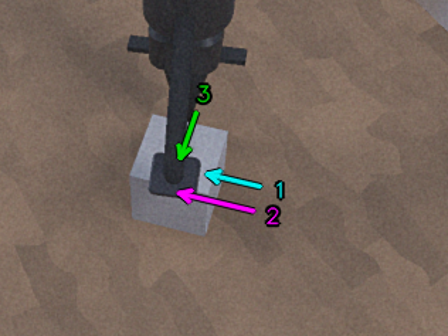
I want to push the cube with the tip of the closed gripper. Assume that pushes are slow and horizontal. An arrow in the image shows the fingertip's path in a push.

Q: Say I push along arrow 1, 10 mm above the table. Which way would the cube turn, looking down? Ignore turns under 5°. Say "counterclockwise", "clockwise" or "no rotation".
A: counterclockwise
